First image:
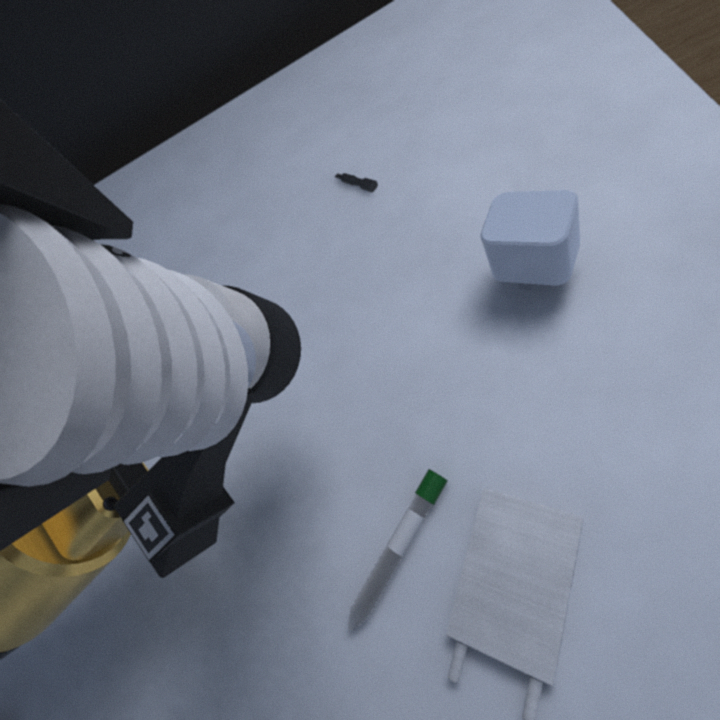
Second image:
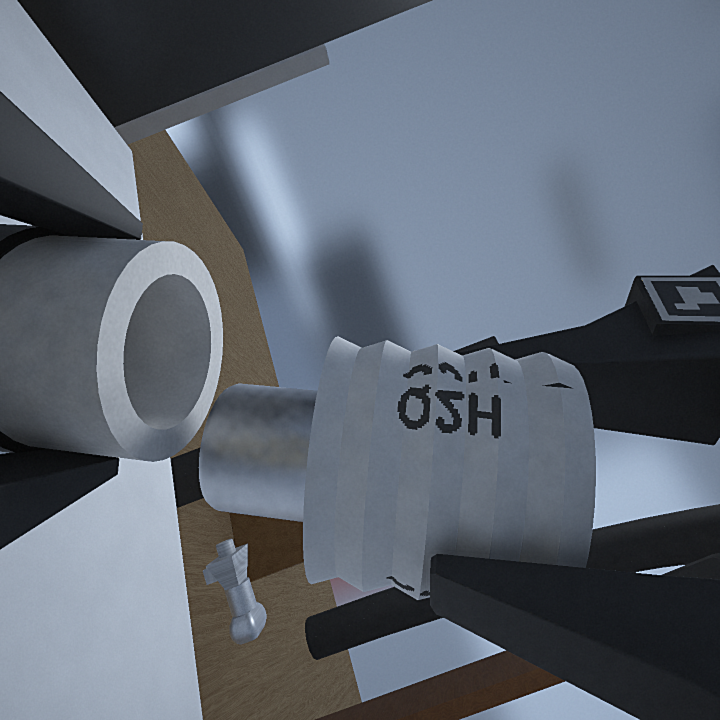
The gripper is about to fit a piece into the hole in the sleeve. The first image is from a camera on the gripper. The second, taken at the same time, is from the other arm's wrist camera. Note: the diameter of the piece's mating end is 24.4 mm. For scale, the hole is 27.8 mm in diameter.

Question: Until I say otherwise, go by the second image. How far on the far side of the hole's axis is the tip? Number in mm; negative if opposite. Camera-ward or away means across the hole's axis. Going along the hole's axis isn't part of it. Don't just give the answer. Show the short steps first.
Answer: The second image: tip at (227, 445), hole at (174, 352)
The first image: tip at (216, 362), hole at (178, 339)
Let g be the gap along the axis, d the offset away from the second image's camera, and s the offset downward in the second image
s ≈ 16.2 mm
In the second image it looks 11.2 mm out along the axis: 0.86 g + 0.5 d - 0.05 s = 11.2
In the first image it looks -10.2 mm out along the axis: 0.59 g - 0.58 d - 0.56 s = -10.2
Solving: g = 8.1 mm, d = 10.1 mm
Answer: 10.1
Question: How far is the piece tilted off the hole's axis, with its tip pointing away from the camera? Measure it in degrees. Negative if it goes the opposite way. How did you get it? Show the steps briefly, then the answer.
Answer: If it were straight, the piece would be seen about 67° from end-on
It's seen about 68° from end-on
Its back end leans 68 - 67 = 1° farther from the camera, so its tip points closer to the camera
Answer: -1
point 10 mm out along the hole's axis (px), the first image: (155, 335)
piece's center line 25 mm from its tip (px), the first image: (153, 355)
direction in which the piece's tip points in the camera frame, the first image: [0.23, 0.06, 0.97]
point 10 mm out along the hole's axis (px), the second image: (226, 356)
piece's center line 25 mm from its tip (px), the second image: (353, 458)
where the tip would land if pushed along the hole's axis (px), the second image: (189, 440)
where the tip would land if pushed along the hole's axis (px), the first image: (231, 363)
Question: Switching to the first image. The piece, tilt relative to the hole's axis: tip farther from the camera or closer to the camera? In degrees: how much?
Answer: 0°
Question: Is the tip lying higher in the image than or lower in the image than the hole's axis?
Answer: lower
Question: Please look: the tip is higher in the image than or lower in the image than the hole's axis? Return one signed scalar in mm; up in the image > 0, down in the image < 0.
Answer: -5.2
